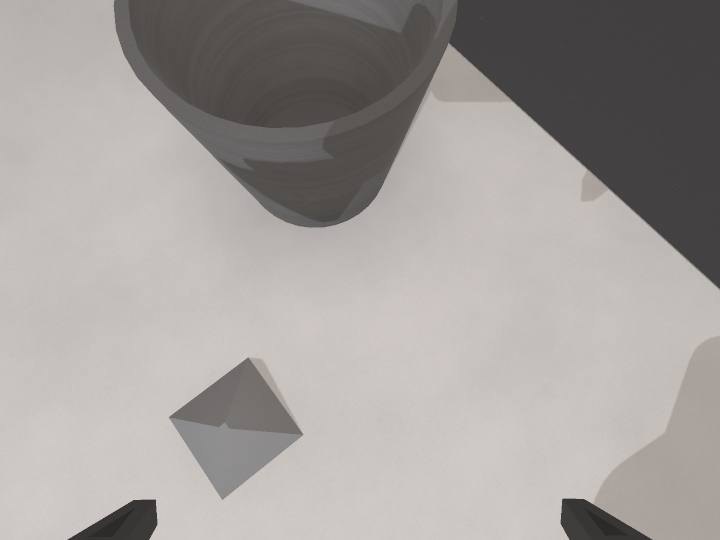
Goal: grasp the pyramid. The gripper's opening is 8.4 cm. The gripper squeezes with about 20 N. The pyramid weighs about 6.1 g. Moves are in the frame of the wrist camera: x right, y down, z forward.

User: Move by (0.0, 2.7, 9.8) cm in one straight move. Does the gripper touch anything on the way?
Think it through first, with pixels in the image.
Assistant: Path of the gripper's tip: (359, 511) to (359, 459)
Height above the table: 7.2 cm to -3.0 cm
After 6.4 cm, a finger hits the pyramid at (222, 464).
Answer: Yes.
